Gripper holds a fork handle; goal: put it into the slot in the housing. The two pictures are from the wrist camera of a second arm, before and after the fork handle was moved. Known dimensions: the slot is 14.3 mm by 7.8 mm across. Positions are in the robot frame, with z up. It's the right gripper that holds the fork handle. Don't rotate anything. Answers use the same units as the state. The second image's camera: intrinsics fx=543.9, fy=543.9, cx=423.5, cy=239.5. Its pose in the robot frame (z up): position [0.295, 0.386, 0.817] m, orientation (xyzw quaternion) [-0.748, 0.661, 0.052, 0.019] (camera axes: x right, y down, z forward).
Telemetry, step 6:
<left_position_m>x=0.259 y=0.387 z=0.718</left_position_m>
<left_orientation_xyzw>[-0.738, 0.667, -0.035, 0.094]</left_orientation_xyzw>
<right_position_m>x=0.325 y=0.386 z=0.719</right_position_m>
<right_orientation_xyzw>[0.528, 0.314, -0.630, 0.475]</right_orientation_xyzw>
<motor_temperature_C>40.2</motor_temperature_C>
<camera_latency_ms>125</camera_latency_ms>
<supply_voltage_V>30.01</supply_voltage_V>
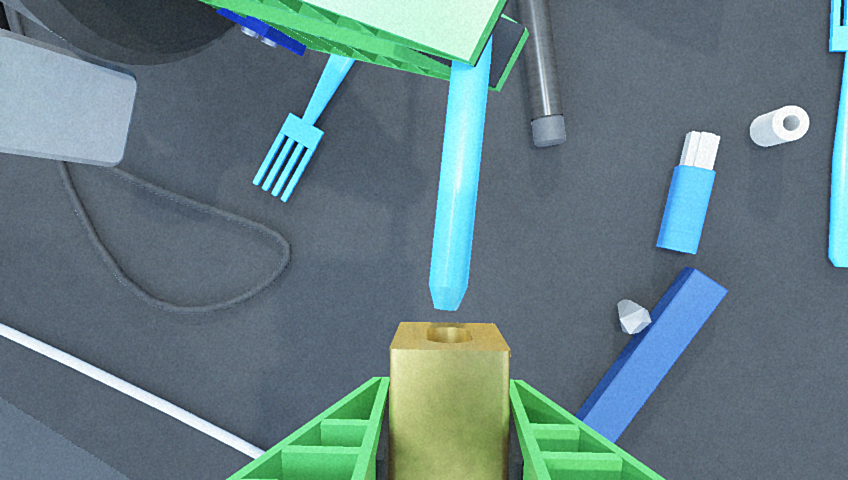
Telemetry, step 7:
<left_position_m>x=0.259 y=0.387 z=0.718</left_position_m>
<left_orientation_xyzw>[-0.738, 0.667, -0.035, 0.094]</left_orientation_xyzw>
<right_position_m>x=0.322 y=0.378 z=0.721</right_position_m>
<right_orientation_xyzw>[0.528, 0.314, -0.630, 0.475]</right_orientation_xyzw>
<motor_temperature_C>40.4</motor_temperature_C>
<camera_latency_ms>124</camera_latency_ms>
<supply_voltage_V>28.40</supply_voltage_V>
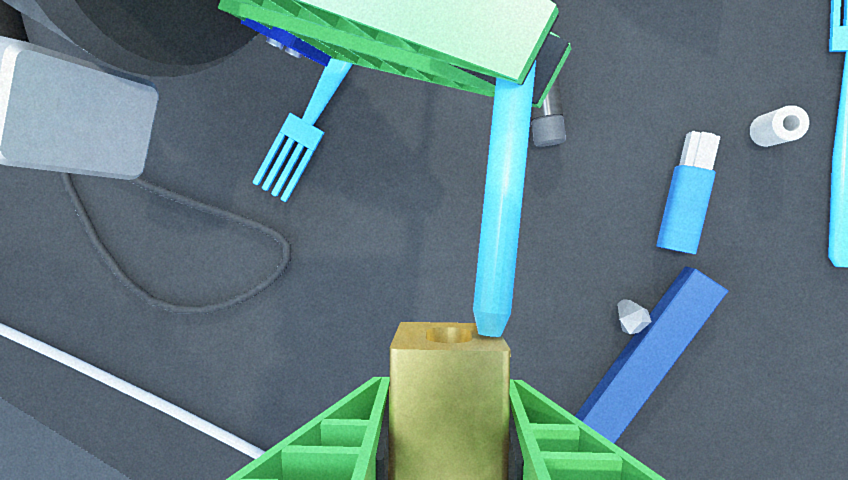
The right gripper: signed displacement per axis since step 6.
x=-0.003 y=-0.008 z=0.002
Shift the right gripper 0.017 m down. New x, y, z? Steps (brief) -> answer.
Now at x=0.322 y=0.378 z=0.721
Move by x=0.000 y=0.000 z=-0.017
x: 0.322 + 0.000 = 0.322
y: 0.378 + 0.000 = 0.378
z: 0.721 - 0.017 = 0.704
So: x=0.322 y=0.378 z=0.704
